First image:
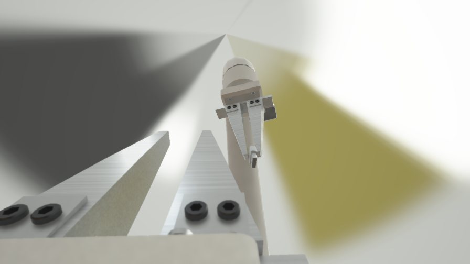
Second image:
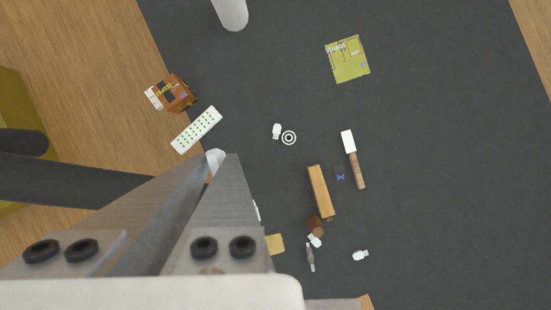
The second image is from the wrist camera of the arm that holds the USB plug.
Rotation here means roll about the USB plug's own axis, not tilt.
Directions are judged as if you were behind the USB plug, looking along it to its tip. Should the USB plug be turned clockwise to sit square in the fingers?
yes
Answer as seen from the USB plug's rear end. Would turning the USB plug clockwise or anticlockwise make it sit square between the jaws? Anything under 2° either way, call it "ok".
clockwise
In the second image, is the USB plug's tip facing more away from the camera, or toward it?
away
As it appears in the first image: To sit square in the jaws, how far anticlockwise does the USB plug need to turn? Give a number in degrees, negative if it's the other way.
18
